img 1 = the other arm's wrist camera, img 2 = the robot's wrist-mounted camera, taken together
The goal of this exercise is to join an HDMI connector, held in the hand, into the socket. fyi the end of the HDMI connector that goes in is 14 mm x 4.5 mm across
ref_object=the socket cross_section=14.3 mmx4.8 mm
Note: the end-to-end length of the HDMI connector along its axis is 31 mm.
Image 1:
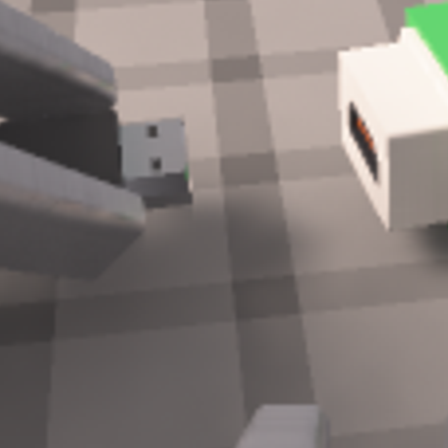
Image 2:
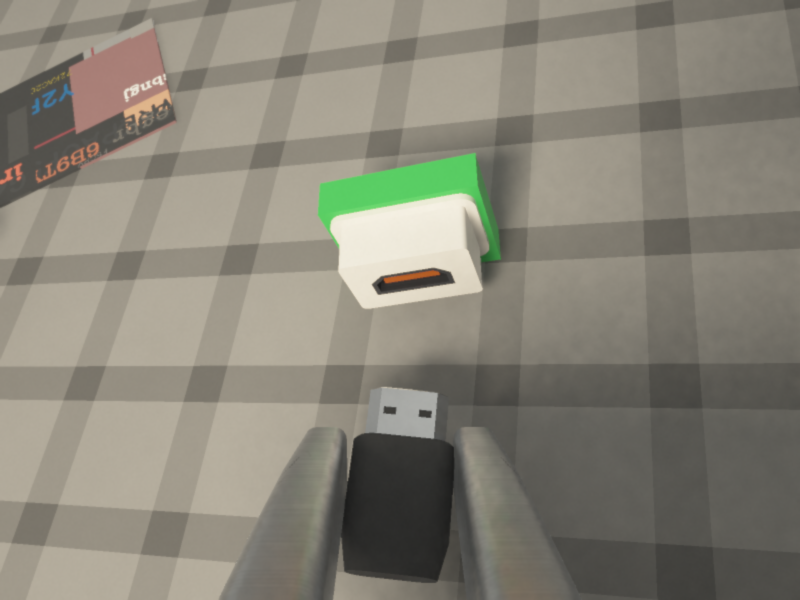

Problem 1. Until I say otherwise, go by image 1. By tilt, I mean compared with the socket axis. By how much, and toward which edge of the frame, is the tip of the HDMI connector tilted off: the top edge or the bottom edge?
2° toward the bottom edge
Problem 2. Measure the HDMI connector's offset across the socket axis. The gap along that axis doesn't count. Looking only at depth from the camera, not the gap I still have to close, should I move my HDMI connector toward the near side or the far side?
Toward the far side.
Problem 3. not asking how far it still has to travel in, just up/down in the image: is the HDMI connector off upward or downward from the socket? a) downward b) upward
b
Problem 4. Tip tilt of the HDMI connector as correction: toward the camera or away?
As correction, the tip should be tilted 7° away from the camera.
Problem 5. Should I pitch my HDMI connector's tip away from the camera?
Yes.
